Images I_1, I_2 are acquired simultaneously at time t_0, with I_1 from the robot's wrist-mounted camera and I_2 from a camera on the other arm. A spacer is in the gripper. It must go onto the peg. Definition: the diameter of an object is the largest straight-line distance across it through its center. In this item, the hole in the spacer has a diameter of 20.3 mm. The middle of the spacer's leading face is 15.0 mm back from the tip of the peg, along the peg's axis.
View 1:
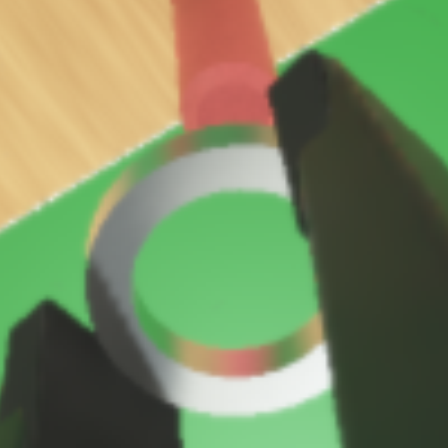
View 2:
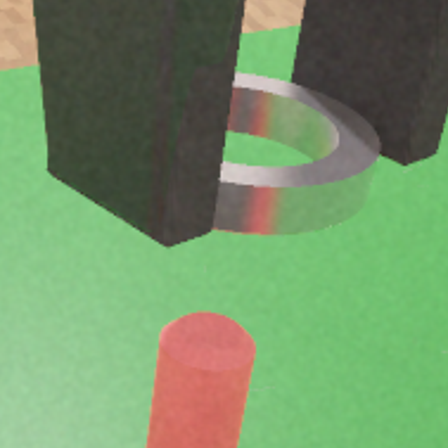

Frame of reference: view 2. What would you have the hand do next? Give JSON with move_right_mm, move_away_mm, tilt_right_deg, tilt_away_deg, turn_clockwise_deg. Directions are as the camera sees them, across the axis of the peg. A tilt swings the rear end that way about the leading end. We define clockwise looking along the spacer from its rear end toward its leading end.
{"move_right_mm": 0.0, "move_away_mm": -8.4, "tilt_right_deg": 0, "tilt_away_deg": 0, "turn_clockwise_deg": 0}
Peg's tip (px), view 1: (233, 116)
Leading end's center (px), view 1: (237, 259)
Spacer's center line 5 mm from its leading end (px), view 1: (240, 285)
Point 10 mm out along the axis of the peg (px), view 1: (239, 157)
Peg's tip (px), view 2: (209, 330)
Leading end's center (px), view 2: (235, 170)
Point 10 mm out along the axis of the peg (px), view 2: (222, 249)
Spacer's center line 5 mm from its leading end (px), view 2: (242, 126)
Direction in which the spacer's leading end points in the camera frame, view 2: [-0.11, 0.77, 0.63]
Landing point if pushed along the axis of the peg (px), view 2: (216, 291)
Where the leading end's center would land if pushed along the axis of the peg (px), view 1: (227, 189)
